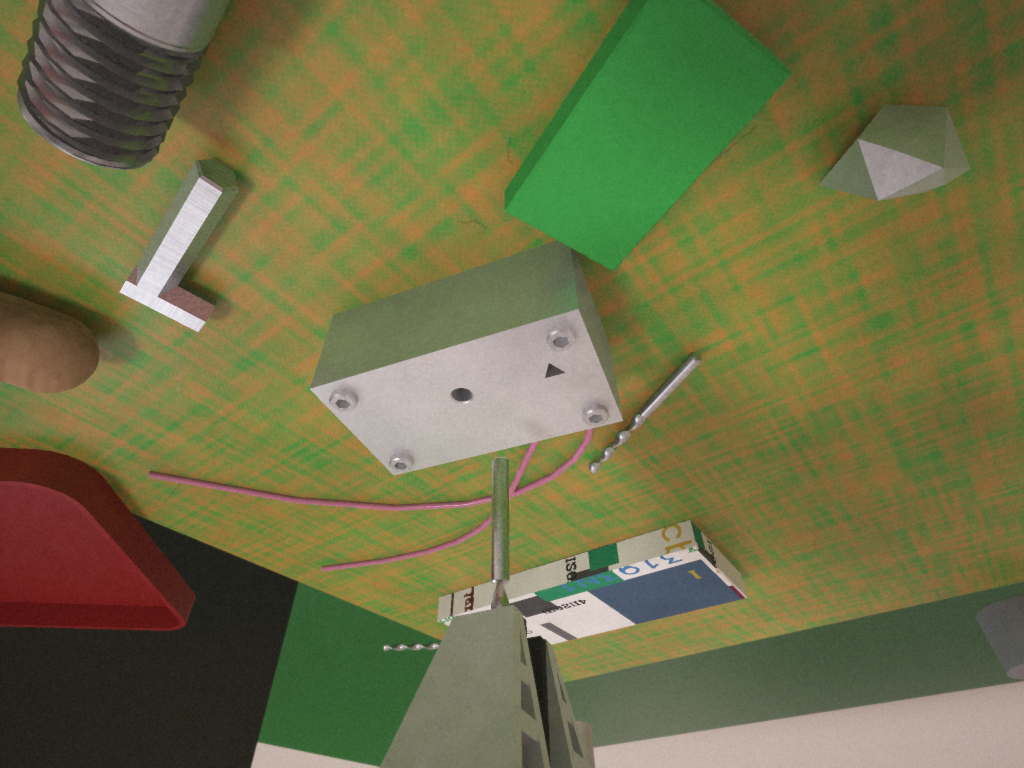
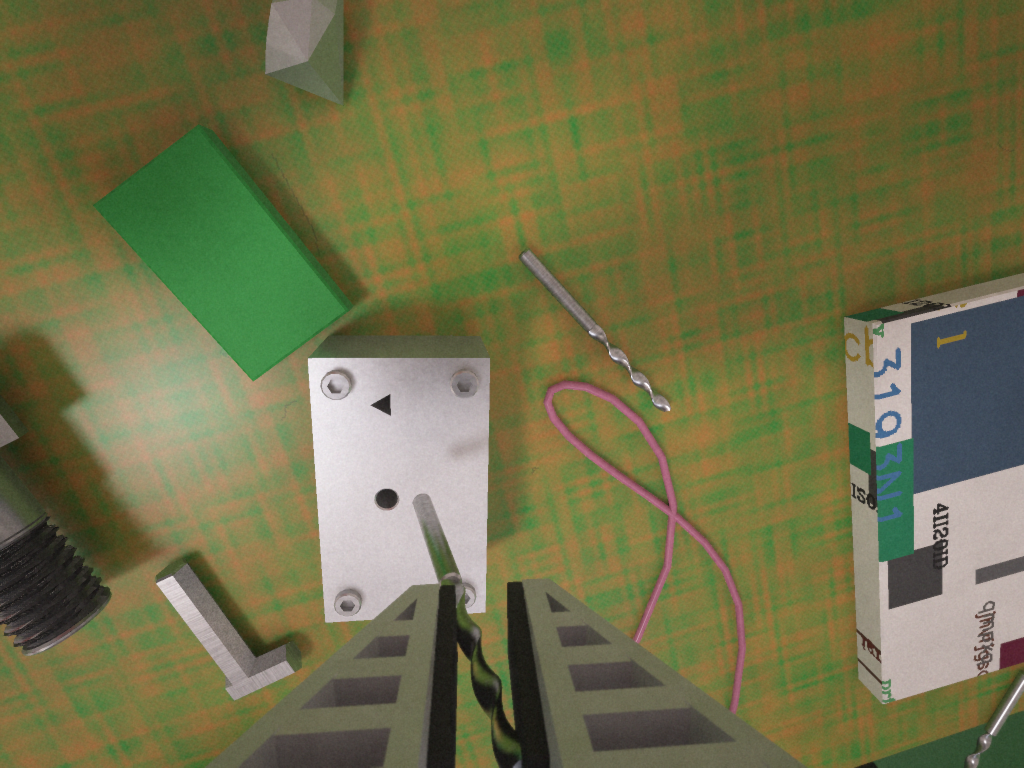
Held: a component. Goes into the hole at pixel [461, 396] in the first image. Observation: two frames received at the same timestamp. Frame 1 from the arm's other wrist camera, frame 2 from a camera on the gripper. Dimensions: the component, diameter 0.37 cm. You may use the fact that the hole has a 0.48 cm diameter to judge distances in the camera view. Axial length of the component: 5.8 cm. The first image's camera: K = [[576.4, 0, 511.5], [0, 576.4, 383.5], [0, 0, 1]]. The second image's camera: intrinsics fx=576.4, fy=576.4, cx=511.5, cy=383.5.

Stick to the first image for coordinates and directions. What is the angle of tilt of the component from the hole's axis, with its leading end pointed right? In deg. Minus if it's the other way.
-1
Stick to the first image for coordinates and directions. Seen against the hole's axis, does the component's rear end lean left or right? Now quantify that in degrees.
Right, 1°
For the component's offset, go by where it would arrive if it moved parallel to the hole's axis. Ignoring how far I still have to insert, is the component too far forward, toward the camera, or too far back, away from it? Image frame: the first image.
It's too far back.
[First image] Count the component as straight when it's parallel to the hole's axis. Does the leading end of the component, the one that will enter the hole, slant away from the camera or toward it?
toward
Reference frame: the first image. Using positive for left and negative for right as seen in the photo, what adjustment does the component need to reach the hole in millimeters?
+9 mm
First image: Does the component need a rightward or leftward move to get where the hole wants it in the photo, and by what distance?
Leftward, 9 mm
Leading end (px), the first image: (500, 459)
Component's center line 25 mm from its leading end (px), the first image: (500, 577)
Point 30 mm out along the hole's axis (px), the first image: (453, 512)
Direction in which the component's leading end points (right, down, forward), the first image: [-0.01, -0.85, 0.52]
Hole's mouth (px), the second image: (386, 499)
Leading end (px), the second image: (421, 500)
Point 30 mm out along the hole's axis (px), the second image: (374, 578)
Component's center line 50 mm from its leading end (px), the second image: (495, 708)
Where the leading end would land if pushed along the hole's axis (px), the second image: (422, 471)
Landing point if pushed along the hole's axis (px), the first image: (501, 410)
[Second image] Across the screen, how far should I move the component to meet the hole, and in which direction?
7 mm to the left
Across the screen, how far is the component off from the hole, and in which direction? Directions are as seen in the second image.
7 mm to the right
